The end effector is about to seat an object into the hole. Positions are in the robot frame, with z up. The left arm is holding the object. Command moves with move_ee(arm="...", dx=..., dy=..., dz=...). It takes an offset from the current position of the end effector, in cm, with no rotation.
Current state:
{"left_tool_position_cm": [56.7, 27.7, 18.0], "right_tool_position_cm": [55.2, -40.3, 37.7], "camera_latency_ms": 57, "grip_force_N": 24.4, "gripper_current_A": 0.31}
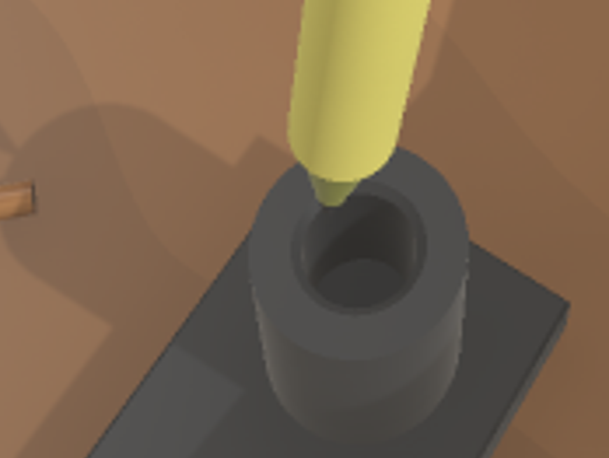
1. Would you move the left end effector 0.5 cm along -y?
move_ee(arm="left", dx=0.0, dy=-0.5, dz=0.0)
